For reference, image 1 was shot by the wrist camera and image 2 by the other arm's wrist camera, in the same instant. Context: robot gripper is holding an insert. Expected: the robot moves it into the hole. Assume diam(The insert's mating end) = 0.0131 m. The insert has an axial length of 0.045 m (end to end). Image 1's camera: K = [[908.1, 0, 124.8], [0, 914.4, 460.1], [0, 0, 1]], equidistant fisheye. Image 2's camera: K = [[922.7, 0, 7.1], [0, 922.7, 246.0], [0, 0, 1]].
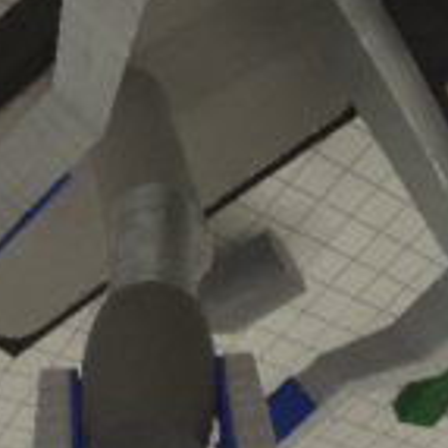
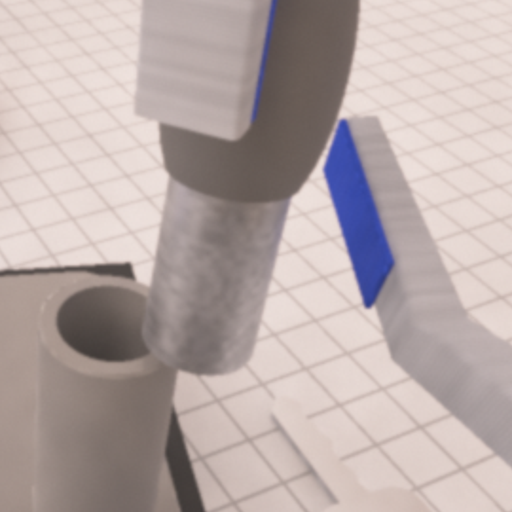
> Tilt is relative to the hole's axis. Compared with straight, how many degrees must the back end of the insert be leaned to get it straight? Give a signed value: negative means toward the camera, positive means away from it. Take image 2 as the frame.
-11°
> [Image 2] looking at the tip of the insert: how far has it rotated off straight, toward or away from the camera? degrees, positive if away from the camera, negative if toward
-11°
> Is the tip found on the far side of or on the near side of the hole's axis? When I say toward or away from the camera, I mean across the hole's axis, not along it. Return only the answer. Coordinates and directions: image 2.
Near side
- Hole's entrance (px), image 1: (161, 259)
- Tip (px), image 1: (155, 213)
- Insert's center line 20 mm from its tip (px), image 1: (151, 305)
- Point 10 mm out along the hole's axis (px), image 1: (171, 300)
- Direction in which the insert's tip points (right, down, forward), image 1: [0.05, -0.83, 0.56]
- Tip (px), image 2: (196, 343)
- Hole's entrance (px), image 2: (110, 322)
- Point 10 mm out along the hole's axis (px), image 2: (116, 260)
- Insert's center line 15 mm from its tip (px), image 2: (219, 232)
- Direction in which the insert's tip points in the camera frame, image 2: [-0.07, 0.87, 0.49]
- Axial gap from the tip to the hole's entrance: 1.3 mm
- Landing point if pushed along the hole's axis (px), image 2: (195, 351)
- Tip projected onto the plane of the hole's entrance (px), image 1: (154, 208)
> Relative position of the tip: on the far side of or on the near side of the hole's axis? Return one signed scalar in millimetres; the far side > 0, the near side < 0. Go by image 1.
-10.8
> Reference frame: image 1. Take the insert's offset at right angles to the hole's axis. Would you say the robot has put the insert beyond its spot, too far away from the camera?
No
